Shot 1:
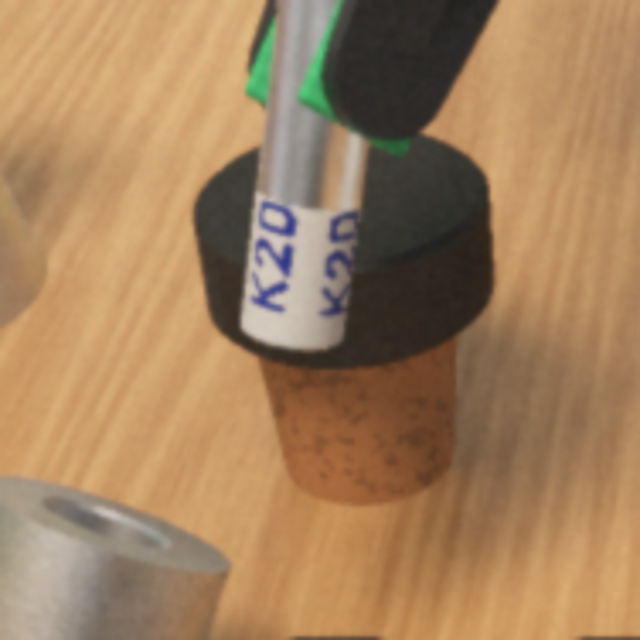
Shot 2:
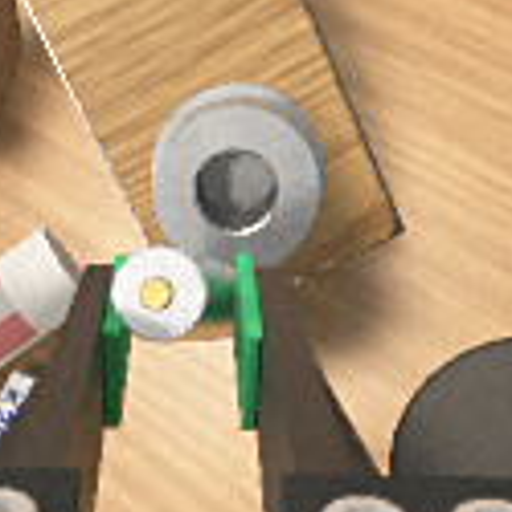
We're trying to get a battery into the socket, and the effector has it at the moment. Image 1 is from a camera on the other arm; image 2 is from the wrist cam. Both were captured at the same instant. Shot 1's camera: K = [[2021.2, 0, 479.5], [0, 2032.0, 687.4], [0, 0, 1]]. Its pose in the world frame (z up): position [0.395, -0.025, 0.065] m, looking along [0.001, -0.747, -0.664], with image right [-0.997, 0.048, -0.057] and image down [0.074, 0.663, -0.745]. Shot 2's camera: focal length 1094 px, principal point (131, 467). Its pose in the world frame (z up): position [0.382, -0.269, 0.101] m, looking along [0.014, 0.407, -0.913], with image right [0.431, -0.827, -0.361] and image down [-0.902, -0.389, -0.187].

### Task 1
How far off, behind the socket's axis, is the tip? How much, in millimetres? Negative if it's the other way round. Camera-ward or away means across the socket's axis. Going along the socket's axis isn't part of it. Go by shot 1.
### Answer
3.7

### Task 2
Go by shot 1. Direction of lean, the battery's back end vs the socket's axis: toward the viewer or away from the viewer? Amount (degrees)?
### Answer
14° toward

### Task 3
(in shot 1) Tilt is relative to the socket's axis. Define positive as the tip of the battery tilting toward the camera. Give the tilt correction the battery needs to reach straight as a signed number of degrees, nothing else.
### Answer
14

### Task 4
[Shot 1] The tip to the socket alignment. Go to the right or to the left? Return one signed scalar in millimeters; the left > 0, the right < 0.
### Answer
11.5

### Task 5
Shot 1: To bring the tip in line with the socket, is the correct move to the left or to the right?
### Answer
left

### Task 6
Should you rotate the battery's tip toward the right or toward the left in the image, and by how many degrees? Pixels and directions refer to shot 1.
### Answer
Toward the left, 12°

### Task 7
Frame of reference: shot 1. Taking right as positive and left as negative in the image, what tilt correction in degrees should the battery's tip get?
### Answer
-12°
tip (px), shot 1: (291, 334)
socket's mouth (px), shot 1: (108, 523)
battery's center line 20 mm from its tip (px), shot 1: (315, 140)
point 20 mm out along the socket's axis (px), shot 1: (170, 338)
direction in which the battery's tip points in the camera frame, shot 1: [-0.16, 0.88, 0.45]
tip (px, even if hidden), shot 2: (224, 303)
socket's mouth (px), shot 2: (235, 192)
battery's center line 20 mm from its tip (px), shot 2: (199, 300)
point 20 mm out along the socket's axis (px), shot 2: (232, 215)
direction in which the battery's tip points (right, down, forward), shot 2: [0.24, -0.12, 0.96]
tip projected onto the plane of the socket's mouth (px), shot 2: (228, 265)
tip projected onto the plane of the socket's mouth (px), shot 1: (215, 553)

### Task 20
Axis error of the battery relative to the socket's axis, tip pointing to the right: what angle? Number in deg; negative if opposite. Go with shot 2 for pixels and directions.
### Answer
8

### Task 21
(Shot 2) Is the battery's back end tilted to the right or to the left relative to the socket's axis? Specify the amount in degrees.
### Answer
8° left

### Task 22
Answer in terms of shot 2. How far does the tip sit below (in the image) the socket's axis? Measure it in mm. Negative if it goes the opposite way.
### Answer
12.0

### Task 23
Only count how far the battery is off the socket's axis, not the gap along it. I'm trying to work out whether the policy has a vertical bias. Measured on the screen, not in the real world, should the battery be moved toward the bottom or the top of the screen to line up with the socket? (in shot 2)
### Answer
Top

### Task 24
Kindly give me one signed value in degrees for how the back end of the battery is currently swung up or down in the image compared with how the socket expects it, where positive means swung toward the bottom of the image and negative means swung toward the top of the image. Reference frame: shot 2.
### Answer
-16°

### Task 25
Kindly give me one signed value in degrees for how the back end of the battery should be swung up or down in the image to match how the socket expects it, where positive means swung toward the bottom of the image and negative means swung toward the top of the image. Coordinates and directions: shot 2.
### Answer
+16°
